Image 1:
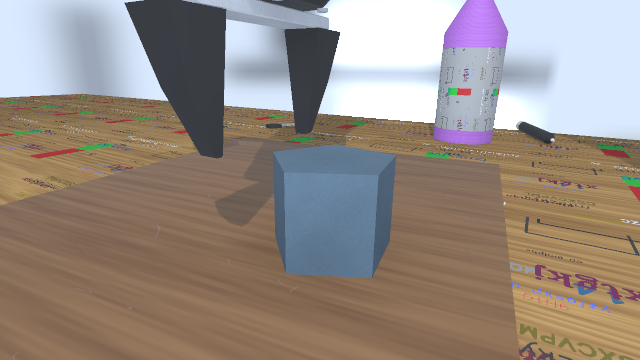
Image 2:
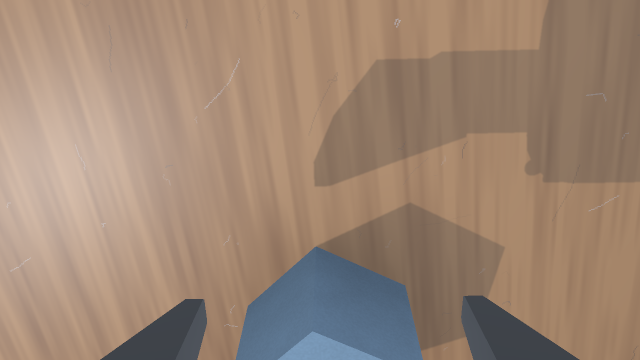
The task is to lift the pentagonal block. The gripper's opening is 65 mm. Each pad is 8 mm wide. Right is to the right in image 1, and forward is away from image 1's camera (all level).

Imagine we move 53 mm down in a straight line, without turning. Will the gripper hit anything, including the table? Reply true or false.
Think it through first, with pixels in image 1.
Path of the gripper's tip: (265, 143) to (268, 241)
Height above the table: 46 mm to -7 mm
After 46 mm, a finger hits the table at (299, 206).
Answer: true
